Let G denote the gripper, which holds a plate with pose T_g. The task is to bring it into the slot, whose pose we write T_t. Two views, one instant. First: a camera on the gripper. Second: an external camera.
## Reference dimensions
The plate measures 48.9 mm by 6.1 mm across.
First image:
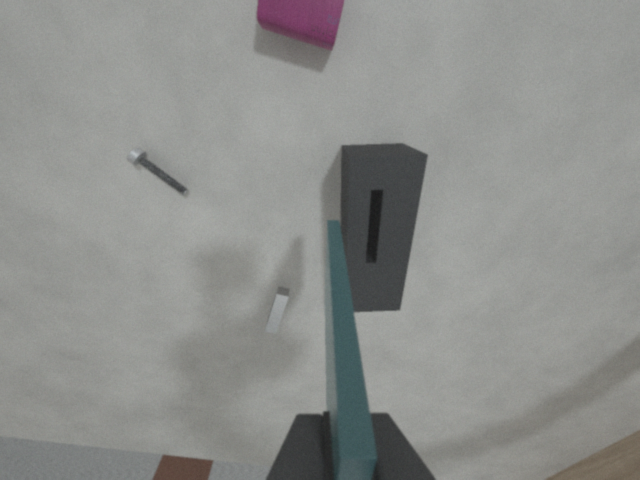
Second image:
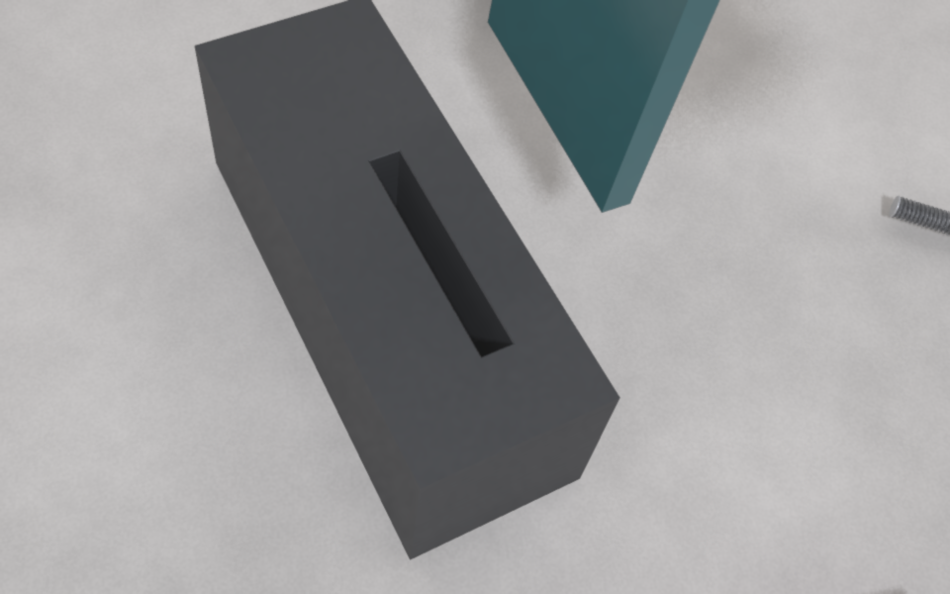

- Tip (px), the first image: (331,261)
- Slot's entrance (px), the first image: (373,229)
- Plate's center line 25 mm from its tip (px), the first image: (333,291)
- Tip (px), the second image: (555,109)
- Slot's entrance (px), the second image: (438,247)
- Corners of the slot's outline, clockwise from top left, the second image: (369,160), (399,150), (513,343), (481,356)
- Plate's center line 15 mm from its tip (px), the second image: (571,54)
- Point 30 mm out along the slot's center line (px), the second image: (449,152)
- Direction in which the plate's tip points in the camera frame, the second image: [-0.13, 0.51, 0.85]
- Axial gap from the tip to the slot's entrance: 0.0206 m
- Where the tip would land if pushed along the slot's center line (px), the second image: (539,174)
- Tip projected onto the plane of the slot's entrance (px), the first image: (328,242)
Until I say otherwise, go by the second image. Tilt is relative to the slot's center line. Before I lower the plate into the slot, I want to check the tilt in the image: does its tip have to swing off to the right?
Yes
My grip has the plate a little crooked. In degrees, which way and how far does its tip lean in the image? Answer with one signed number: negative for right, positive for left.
2°
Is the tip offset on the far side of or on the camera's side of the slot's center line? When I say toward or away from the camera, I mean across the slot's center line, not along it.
Far side
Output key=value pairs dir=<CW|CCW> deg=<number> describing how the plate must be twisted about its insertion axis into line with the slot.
dir=CCW deg=3
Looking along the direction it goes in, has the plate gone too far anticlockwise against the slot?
No
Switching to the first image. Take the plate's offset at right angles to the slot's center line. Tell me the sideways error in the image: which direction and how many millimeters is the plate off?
Left, 28.3 mm
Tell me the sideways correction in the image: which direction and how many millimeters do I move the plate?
Right, 28.3 mm
